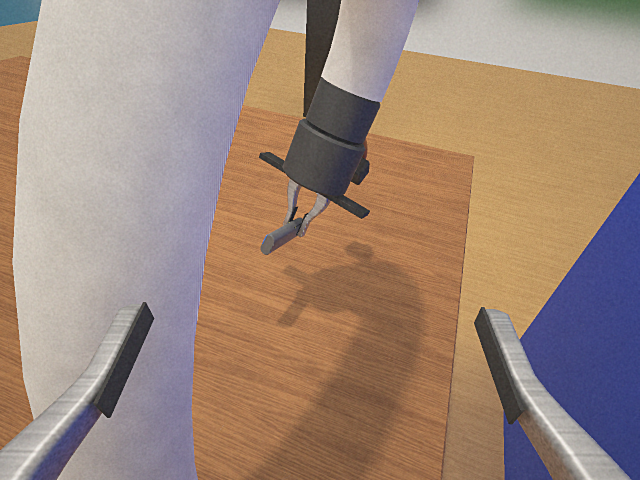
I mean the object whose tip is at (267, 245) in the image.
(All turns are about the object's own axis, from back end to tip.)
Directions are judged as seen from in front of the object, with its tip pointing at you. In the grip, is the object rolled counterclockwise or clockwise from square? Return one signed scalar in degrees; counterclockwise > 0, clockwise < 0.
-8
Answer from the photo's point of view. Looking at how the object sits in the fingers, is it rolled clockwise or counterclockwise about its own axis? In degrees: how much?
clockwise, 8°
